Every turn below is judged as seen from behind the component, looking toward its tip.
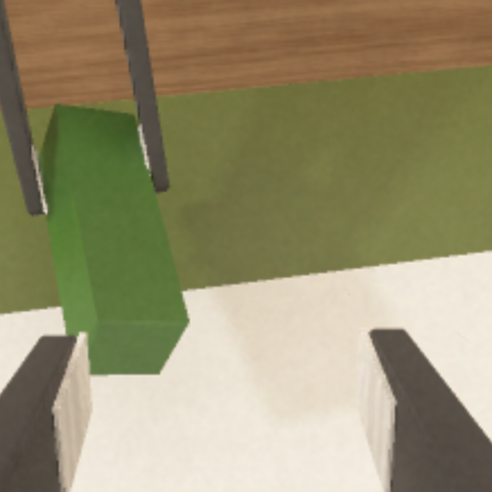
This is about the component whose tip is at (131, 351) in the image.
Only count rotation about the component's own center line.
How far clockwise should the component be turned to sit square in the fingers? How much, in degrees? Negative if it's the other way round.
24
